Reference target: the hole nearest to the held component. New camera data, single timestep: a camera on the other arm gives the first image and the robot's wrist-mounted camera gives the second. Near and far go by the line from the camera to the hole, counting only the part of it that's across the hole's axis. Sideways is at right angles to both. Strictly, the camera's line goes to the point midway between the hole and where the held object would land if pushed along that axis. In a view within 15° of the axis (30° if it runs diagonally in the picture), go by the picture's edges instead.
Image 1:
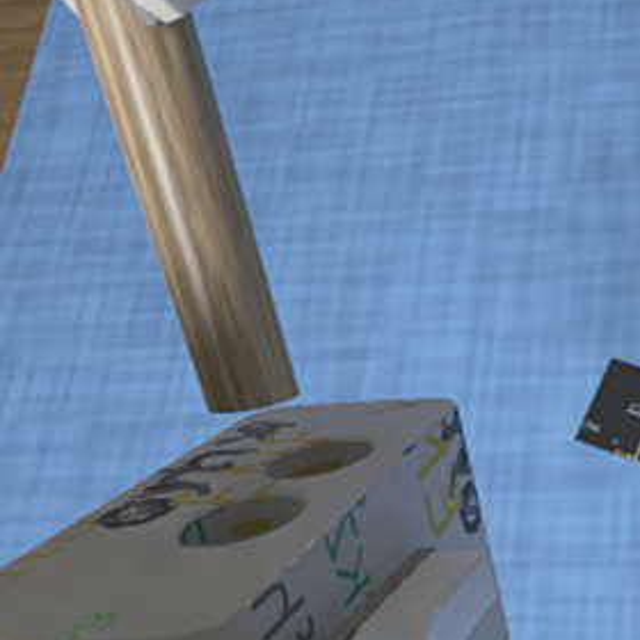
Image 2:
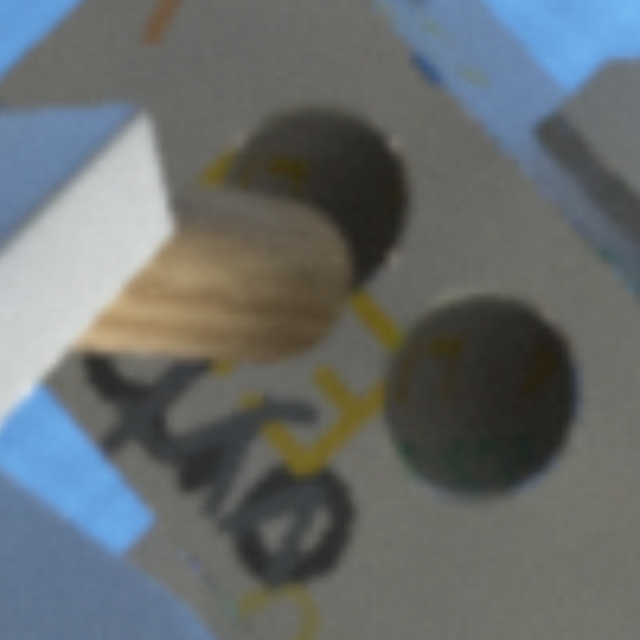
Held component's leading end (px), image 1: (255, 401)
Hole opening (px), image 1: (318, 456)
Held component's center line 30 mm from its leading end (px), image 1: (153, 68)
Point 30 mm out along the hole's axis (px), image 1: (226, 158)
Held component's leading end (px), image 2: (274, 282)
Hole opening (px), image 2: (309, 204)
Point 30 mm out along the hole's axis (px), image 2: (42, 159)
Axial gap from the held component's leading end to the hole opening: 8 mm
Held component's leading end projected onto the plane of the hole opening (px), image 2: (331, 287)
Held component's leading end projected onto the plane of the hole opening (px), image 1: (278, 473)
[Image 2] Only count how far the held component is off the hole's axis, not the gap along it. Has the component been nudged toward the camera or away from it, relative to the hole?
Toward it
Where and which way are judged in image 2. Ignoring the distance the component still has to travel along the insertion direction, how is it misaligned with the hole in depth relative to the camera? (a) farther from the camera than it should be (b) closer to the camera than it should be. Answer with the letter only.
b
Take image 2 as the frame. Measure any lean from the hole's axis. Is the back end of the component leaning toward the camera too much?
No
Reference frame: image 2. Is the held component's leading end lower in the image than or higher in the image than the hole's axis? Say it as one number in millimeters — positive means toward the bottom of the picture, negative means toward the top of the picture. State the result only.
4
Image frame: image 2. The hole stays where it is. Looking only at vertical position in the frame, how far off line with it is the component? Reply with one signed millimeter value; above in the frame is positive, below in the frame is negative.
-4 mm
